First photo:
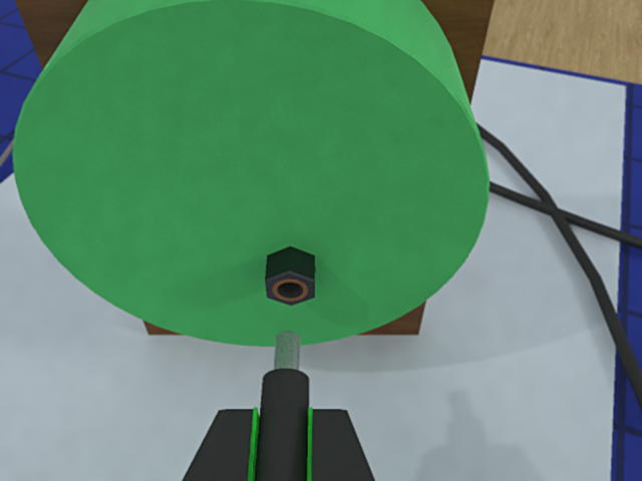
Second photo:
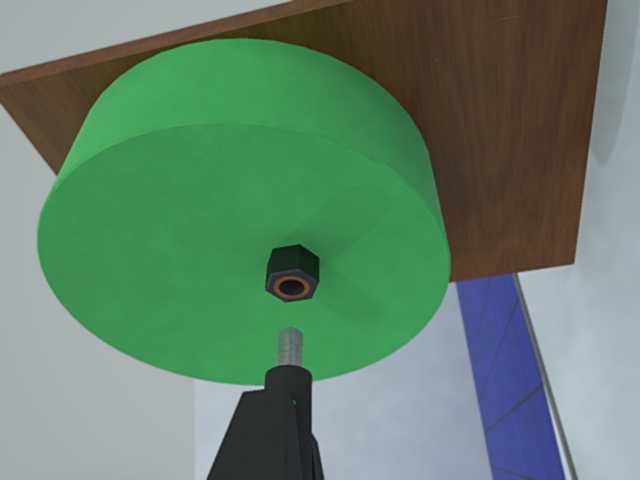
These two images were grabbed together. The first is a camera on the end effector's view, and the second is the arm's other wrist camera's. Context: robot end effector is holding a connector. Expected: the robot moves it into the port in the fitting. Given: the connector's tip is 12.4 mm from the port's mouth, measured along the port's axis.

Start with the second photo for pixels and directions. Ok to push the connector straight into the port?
Yes. It's lined up and straight, so slide it straight in.
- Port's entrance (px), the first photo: (290, 290)
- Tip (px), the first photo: (288, 335)
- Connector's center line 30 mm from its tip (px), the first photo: (281, 473)
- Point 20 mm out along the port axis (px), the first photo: (286, 365)
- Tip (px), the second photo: (290, 332)
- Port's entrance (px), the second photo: (291, 287)
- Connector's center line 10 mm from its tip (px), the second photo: (288, 372)
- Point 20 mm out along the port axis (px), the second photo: (288, 362)
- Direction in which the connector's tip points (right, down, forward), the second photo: [0.00, -0.73, 0.68]
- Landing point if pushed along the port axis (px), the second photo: (292, 287)
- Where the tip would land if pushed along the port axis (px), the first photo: (290, 290)
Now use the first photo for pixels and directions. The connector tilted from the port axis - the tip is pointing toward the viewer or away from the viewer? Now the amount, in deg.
0°
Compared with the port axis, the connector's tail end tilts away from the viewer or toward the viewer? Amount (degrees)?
0°
